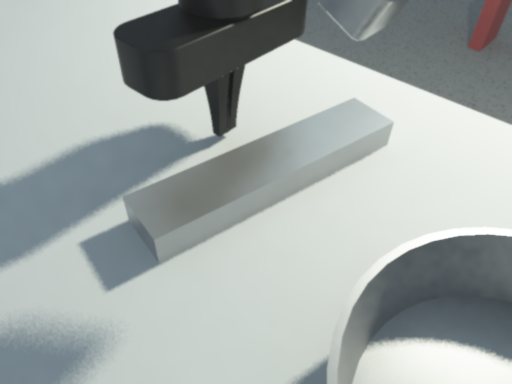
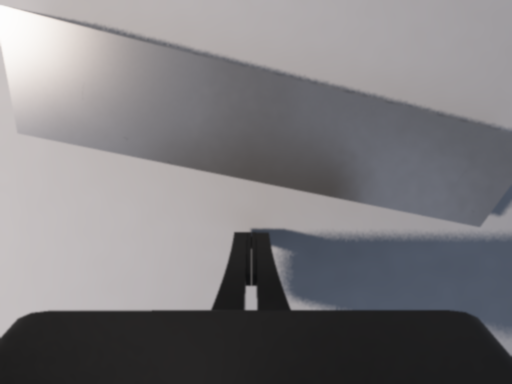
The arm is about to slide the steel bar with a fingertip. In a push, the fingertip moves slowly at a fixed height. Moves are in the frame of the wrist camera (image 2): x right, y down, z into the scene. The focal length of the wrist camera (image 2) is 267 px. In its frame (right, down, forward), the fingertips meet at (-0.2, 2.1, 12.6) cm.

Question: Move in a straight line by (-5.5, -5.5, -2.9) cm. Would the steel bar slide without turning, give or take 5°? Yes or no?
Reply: No

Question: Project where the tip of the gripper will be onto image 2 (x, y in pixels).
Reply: (99, 98)
